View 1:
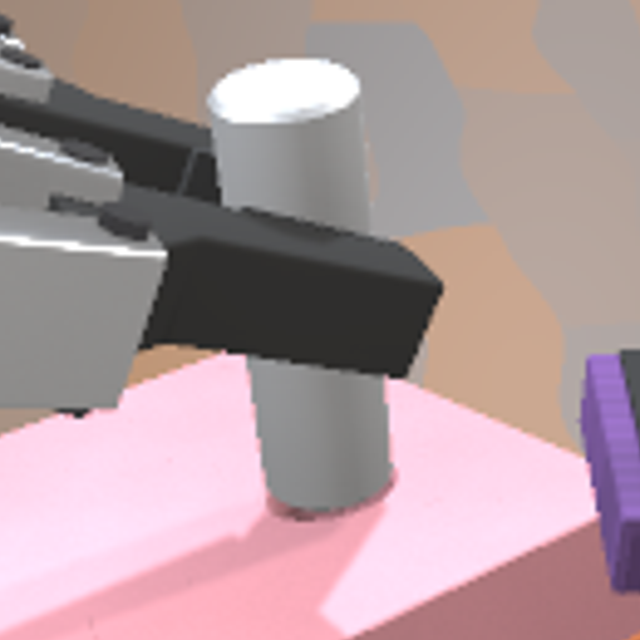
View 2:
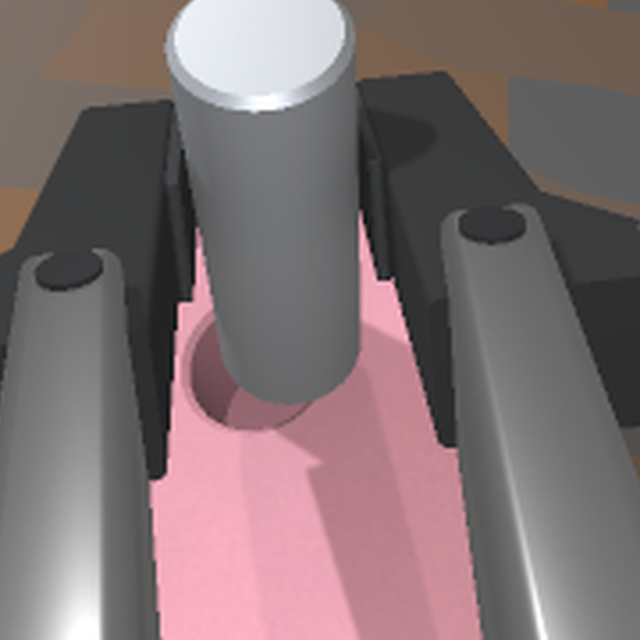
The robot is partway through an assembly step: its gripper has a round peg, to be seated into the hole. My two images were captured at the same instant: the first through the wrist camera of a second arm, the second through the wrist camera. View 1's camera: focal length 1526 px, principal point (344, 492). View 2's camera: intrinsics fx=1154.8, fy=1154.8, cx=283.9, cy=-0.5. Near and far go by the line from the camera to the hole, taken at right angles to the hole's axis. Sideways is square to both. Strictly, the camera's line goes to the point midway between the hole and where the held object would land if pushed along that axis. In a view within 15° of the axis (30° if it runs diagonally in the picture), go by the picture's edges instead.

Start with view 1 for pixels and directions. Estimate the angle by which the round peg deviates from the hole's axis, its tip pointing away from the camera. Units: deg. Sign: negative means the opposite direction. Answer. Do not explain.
10

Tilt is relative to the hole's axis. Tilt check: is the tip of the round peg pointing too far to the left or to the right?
left

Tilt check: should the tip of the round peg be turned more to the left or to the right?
right

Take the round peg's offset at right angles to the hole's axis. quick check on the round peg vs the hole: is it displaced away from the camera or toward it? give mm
toward the camera, 5.2 mm

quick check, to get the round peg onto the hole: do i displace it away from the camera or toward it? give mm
away from the camera, 5.2 mm
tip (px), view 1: (328, 476)
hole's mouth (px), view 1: (327, 486)
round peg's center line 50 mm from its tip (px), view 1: (283, 86)
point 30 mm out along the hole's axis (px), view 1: (286, 262)
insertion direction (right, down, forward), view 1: [0.16, 0.88, 0.44]
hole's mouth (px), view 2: (255, 358)
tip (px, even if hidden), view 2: (291, 341)
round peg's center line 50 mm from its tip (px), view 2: (259, 33)
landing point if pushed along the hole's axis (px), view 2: (298, 357)
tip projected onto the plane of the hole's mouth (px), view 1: (333, 503)

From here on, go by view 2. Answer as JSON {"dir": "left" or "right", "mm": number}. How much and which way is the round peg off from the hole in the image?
{"dir": "right", "mm": 4.5}

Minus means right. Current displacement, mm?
-4.5 mm
